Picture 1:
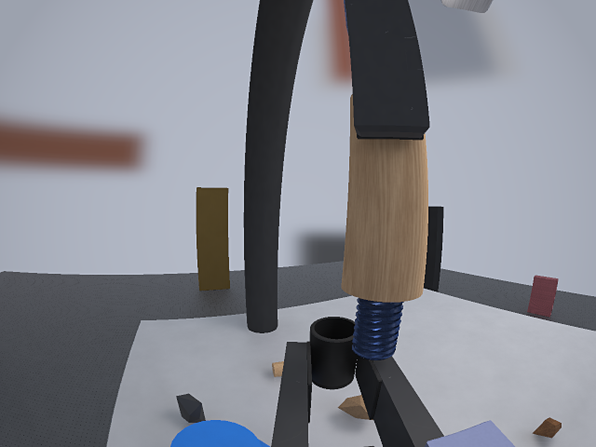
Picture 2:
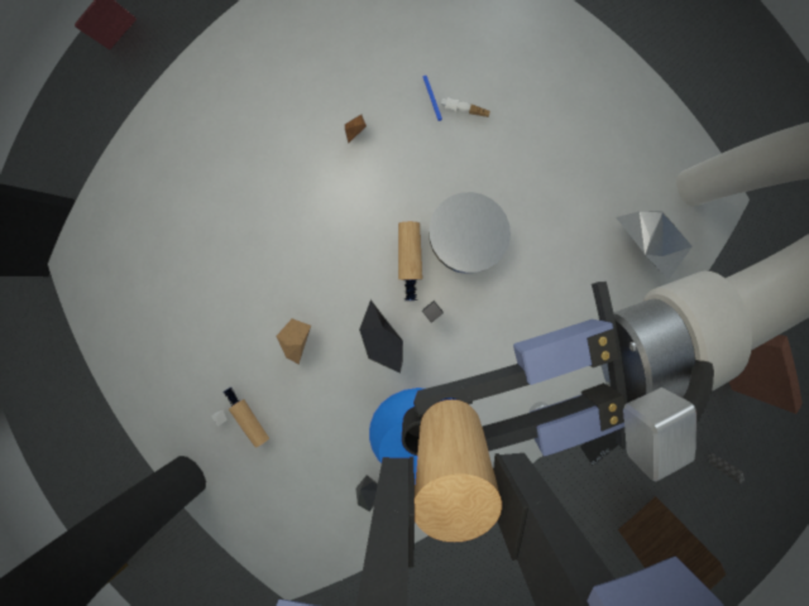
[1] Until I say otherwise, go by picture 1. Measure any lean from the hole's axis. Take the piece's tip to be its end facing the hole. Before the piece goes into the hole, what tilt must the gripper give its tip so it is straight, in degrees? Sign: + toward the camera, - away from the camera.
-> -5°

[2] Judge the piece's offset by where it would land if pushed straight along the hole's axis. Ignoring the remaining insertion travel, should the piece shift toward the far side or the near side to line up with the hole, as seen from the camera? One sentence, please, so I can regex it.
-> It should shift toward the far side.

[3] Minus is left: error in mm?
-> 15.3 mm

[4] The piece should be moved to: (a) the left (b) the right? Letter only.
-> a

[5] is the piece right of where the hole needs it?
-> yes
